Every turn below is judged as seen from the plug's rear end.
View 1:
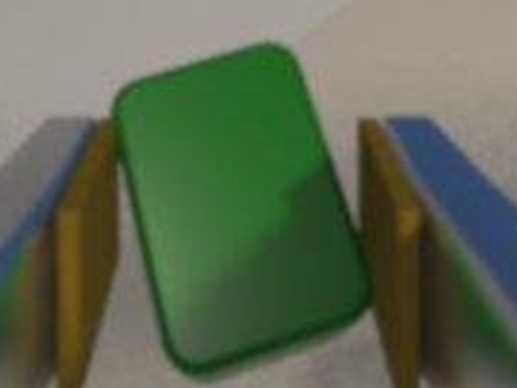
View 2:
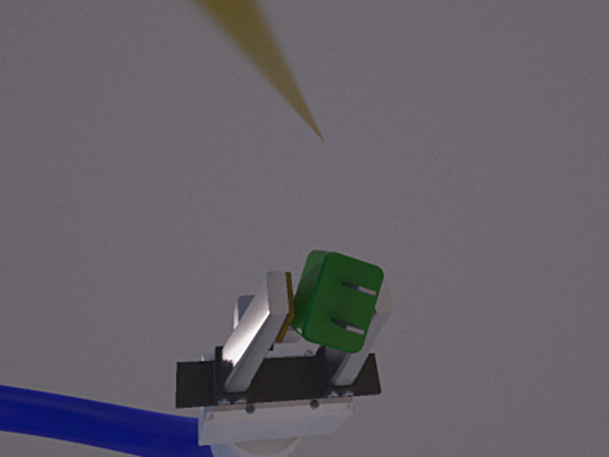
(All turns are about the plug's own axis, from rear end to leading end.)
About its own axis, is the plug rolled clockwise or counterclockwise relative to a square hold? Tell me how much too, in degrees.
counterclockwise, 17 degrees
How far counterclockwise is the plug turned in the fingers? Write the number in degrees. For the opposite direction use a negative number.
17
